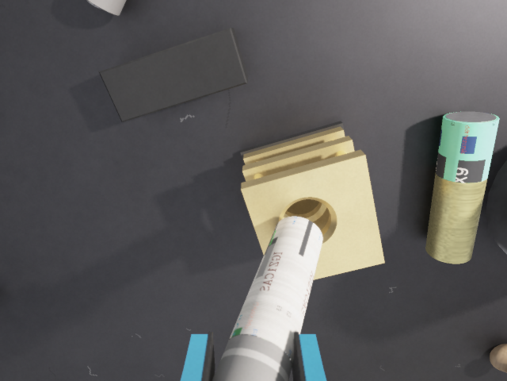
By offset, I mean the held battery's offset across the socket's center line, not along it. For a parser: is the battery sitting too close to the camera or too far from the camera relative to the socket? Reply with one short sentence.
It is too far from the camera.
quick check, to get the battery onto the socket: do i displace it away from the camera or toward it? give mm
toward the camera, 1 mm
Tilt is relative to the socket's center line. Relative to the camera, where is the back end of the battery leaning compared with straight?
Away from the camera
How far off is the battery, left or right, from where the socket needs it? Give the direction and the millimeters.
4 mm left
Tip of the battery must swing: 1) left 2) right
1
